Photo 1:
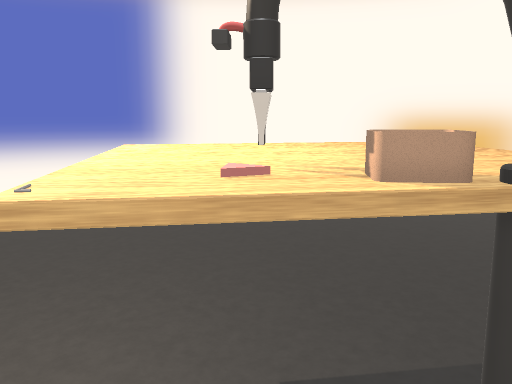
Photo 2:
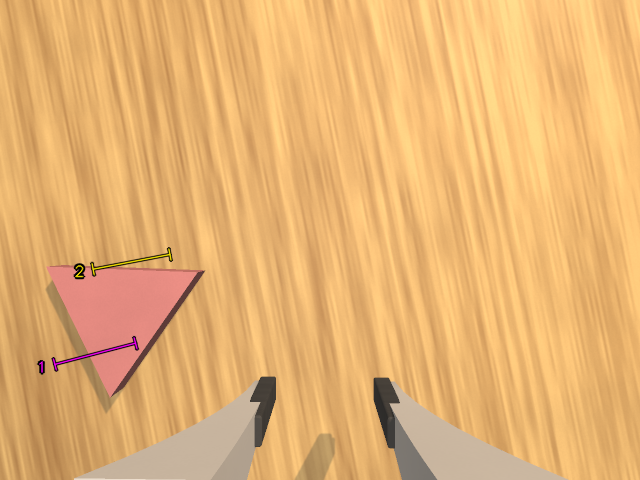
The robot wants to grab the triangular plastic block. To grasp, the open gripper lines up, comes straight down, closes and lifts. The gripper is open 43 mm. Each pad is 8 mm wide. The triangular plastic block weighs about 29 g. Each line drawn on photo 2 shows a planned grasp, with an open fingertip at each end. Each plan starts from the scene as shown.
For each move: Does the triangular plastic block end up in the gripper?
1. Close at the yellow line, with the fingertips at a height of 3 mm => No.
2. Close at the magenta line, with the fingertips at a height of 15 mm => No.
